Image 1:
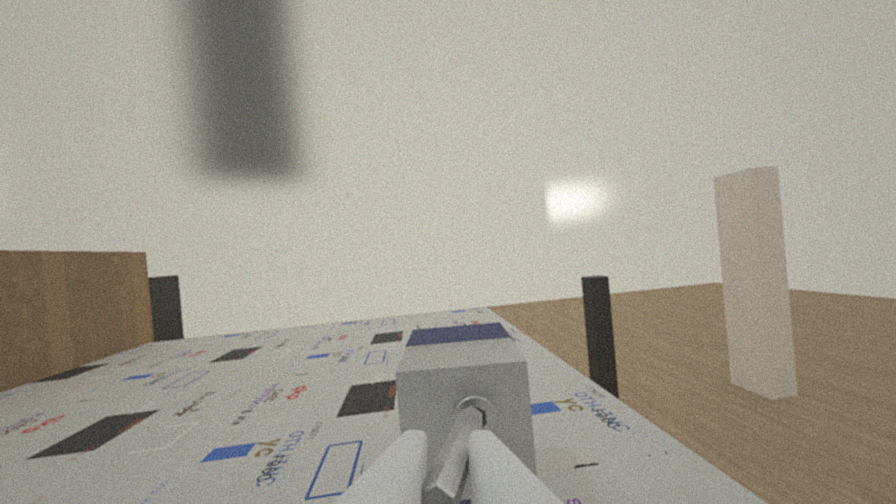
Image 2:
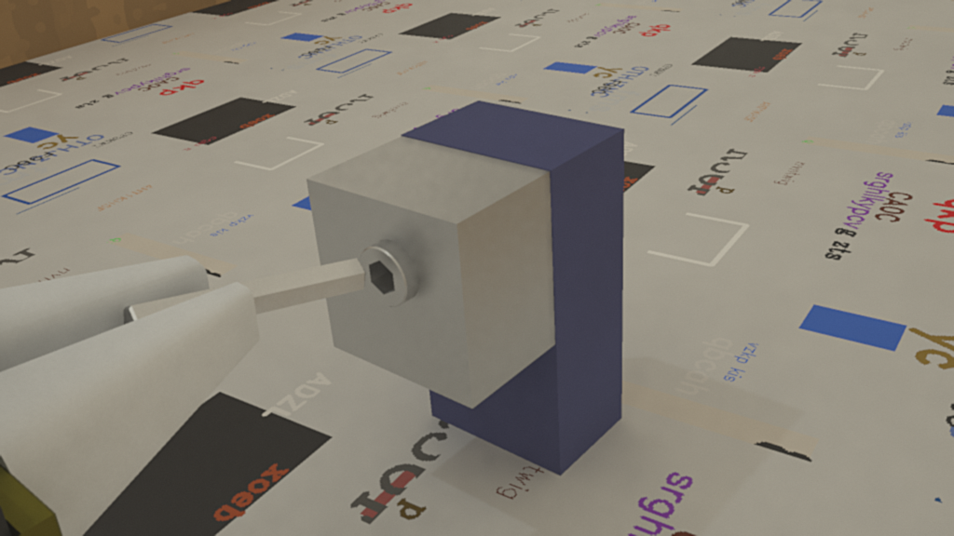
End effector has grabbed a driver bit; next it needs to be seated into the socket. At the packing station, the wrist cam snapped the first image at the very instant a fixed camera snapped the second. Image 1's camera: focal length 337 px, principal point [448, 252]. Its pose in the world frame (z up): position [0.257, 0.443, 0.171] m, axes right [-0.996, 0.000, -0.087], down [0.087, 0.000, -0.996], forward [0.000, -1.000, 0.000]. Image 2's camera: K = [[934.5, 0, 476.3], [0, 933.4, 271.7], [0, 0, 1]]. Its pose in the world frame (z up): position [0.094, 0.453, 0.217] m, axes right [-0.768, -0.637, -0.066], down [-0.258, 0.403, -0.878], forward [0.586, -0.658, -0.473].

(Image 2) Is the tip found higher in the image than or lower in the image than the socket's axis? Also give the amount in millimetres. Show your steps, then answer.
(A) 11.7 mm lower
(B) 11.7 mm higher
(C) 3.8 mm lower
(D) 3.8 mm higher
Tip at [357, 274], socket at [381, 277]
Gap along the axis ≈ 6.3 mm
Pushed straight in, it lands at [375, 264]
Its miss has a component of 14.9 px up in the image
Scale that way ≈ 3.94 px/mm
Offset = 14.9 / 3.94 = 3.8 mm
So: D
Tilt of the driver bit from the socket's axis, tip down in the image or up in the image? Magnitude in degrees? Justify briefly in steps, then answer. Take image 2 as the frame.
Tip at [357, 274]
20 mm back along its center line: [286, 290]
If it were straight, that would be at [296, 308]
The difference has a component of 21.1 px up in the image
At about 4.25 px/mm, that's 21.1 / 4.25 = 5.0 mm
Its tail end leans asin(5.0 / 20) = 14° that way, so its tip points down in the image
So: 14° down
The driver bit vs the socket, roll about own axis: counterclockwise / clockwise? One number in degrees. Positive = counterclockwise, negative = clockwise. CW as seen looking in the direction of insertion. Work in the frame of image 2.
-5
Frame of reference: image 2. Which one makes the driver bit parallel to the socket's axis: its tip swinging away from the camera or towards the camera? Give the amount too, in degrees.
3° away
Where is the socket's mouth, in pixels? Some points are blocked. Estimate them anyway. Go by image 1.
[475, 418]
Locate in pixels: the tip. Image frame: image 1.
[471, 418]
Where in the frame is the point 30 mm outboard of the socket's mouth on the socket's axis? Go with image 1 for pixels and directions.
[483, 468]
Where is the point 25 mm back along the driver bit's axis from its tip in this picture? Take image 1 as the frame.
[460, 444]
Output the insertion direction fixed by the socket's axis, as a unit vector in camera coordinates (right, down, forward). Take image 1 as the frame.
[0.00, 0.00, 1.00]
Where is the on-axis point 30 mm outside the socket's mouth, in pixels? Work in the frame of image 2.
[291, 329]
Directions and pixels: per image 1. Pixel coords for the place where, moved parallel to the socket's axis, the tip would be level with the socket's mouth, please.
[470, 410]
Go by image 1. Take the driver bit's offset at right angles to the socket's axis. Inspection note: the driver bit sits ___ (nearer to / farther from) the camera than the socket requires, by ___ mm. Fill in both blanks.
Nearer to, 3.5 mm
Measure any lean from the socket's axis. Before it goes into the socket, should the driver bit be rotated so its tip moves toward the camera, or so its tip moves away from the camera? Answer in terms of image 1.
It should be rotated so its tip moves toward the camera.
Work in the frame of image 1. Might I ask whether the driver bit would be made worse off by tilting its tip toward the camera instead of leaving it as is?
No
